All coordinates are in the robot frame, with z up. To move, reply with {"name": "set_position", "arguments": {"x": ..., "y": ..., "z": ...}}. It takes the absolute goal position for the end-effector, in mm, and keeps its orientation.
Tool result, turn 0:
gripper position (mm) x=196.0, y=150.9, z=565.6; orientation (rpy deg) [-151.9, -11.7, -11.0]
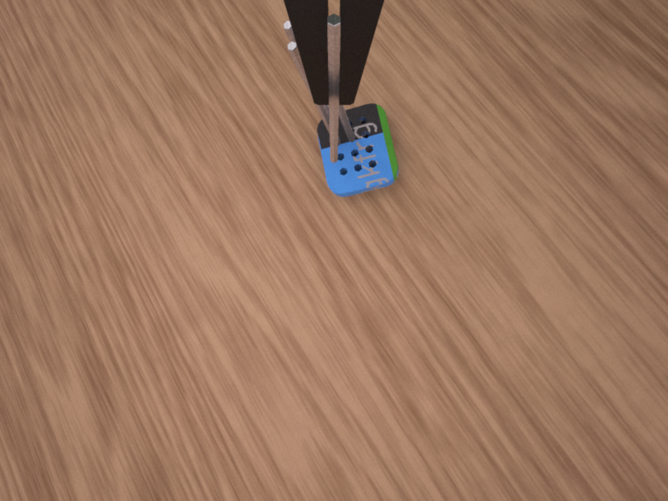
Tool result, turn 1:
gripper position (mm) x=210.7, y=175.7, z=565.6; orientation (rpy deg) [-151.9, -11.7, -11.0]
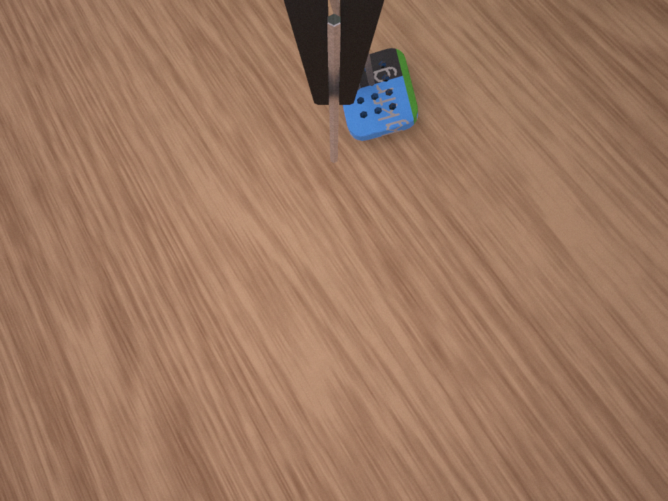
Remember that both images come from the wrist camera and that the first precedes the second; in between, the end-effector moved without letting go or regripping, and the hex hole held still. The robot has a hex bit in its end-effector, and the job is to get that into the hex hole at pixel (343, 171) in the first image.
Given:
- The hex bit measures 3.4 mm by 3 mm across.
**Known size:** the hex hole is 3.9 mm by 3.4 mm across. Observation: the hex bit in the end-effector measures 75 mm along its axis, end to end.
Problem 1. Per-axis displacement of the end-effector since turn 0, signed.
x=14.7, y=24.8, z=0.0
